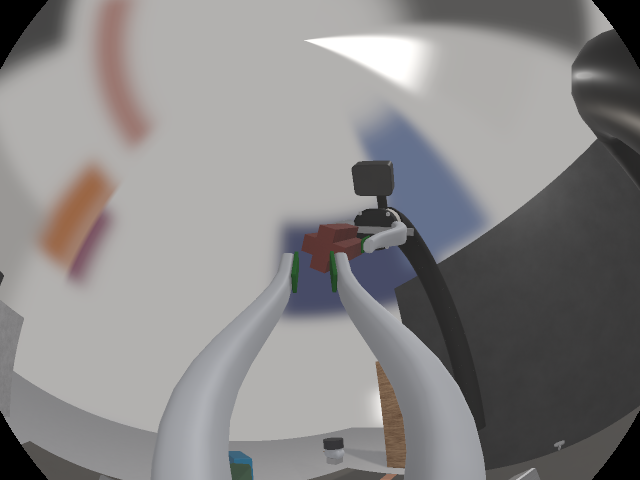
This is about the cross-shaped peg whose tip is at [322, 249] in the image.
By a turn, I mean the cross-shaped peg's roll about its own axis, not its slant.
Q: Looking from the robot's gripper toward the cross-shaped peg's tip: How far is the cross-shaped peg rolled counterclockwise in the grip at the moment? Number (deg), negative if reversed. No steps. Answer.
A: 14

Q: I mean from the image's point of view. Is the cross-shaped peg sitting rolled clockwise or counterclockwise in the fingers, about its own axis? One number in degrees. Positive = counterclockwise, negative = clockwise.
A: -14
